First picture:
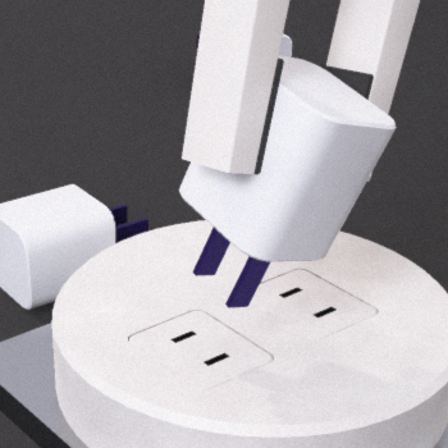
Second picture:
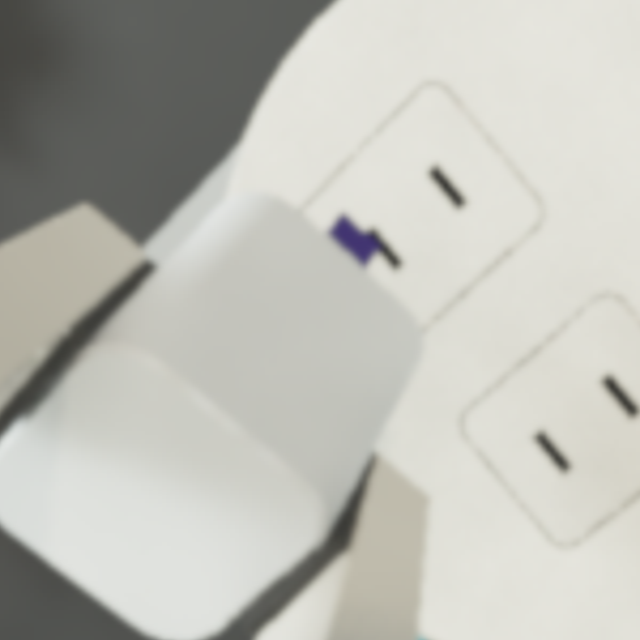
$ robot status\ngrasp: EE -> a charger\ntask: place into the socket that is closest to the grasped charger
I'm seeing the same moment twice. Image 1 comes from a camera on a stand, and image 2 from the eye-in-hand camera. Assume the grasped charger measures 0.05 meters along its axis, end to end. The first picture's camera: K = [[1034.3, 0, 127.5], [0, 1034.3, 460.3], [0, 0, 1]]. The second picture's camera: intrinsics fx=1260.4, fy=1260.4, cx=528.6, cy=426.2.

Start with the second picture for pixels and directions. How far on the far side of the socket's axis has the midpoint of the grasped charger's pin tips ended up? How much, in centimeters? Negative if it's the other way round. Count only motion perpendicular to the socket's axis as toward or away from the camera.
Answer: +0.49
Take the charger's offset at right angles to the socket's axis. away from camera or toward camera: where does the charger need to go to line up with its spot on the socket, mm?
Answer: toward camera, 4.9 mm
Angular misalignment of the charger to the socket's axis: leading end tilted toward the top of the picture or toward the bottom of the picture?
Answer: Up
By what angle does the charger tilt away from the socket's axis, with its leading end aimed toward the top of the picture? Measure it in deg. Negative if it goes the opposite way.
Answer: +21.3
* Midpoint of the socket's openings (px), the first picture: x=199, y=347
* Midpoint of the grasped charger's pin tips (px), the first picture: x=219, y=290
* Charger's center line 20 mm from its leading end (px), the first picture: x=256, y=215
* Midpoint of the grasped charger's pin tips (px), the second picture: x=329, y=261
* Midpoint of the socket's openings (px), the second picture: x=415, y=218
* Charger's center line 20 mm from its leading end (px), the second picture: x=268, y=344
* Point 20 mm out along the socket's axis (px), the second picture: x=354, y=230
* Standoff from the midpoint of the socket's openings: 1.85 cm
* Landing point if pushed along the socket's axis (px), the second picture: x=388, y=247
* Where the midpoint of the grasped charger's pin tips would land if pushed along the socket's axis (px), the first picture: x=215, y=357
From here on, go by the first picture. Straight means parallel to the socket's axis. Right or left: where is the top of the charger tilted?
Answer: right
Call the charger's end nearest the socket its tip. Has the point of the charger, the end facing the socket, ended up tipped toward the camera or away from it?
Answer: Toward the camera
